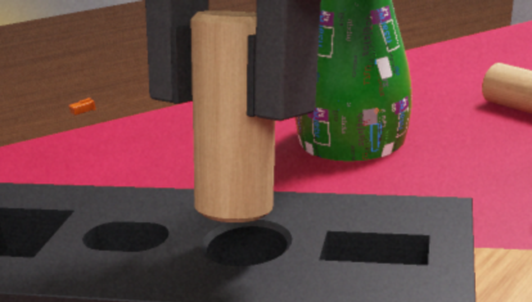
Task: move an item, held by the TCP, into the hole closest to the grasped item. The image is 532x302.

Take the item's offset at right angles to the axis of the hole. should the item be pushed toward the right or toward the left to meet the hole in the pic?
toward the right
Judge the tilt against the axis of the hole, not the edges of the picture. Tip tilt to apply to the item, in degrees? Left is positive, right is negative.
-7°
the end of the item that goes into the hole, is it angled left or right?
left
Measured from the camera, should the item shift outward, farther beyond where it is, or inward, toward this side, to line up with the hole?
Outward
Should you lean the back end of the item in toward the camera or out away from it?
toward
